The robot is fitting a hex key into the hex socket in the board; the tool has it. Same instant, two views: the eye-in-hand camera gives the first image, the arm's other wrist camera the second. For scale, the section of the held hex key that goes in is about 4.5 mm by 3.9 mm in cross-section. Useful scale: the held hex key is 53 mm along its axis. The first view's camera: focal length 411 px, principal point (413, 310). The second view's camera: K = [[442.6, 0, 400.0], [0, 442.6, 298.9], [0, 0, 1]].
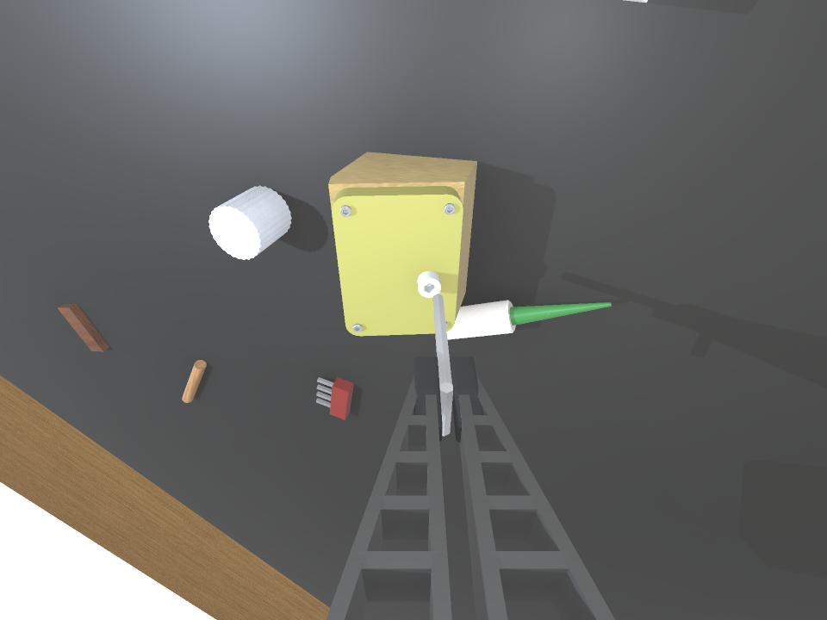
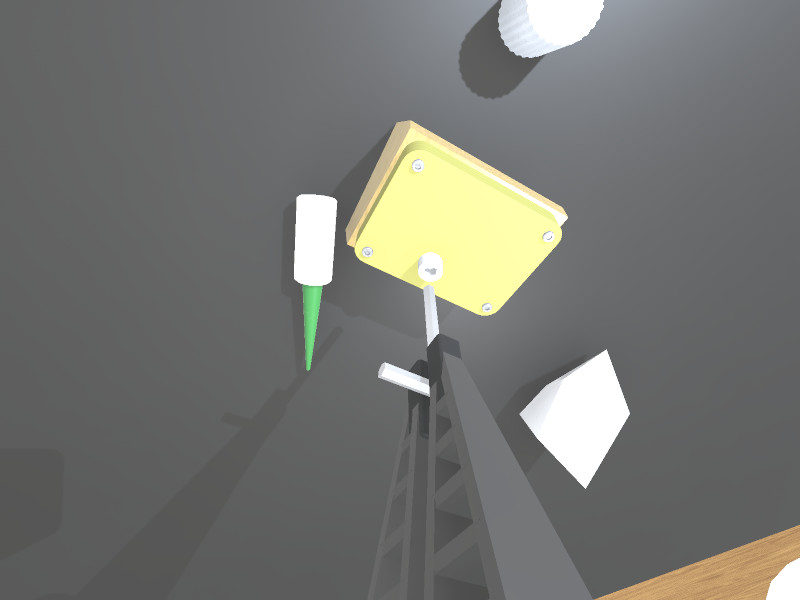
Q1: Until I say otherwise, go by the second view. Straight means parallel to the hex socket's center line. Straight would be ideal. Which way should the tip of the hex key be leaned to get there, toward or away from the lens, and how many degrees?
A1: Toward the lens, 2.5°
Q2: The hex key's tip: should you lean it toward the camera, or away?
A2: toward
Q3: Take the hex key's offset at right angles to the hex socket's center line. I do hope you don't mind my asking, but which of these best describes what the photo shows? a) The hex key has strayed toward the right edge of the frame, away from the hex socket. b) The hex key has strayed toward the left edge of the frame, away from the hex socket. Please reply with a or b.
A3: b
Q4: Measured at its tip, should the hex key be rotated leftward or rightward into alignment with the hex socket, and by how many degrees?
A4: Rightward, 1.7°
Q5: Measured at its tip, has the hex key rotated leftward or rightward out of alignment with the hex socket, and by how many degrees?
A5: Leftward, 1.7°
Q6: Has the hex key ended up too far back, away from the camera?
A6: Yes
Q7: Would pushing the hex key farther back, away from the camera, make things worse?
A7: Yes
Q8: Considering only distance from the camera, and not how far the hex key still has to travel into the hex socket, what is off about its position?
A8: It is too far from the camera
